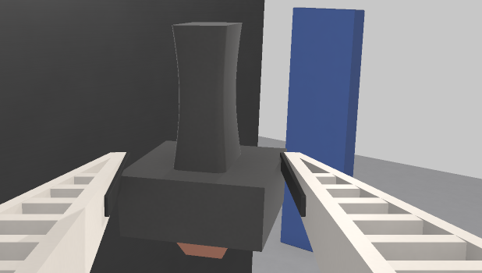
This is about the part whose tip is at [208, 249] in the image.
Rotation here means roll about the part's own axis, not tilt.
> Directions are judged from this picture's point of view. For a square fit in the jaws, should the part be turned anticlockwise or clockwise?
anticlockwise
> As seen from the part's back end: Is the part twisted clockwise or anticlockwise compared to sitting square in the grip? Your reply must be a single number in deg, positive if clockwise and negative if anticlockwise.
15
